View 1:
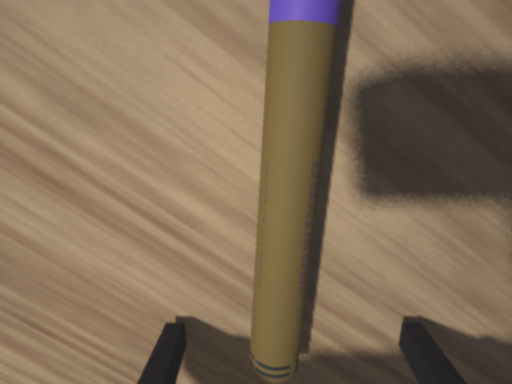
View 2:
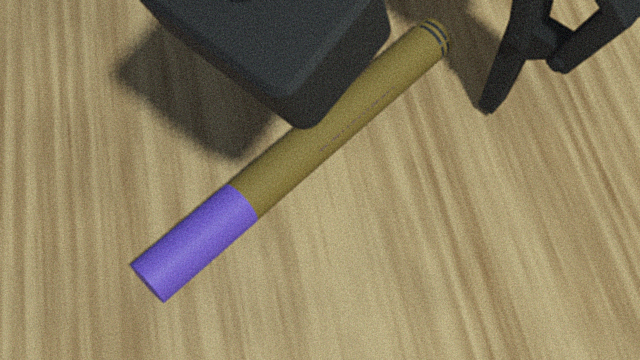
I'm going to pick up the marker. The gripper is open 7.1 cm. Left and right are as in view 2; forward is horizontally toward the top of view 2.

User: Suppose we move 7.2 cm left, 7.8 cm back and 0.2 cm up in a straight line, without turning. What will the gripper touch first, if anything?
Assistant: Nothing
